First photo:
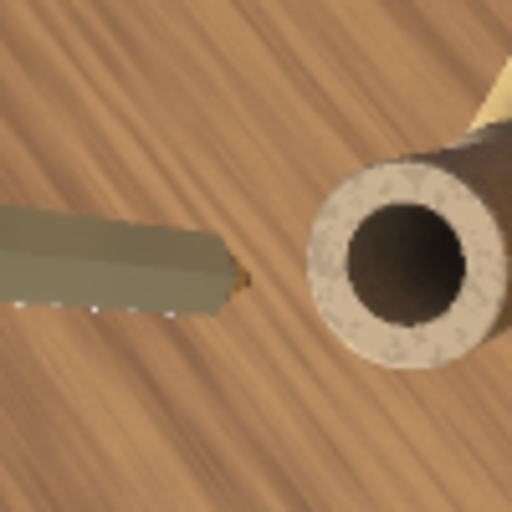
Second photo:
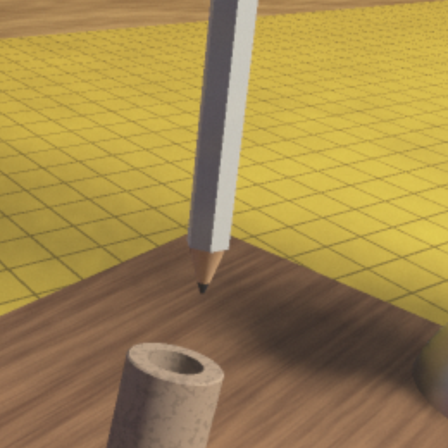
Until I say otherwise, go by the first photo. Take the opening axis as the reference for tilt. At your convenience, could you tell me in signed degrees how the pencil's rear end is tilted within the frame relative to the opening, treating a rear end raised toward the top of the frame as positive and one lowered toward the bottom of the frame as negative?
+10°

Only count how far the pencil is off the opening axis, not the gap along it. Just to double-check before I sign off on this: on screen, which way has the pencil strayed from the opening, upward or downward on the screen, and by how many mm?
Upward, 3.0 mm

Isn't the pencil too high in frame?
Yes

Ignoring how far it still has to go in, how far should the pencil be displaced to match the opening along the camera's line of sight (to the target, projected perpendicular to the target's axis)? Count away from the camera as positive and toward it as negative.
-8.8 mm

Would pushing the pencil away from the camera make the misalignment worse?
Yes

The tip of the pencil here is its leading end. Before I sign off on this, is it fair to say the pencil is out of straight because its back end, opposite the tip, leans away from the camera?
Yes
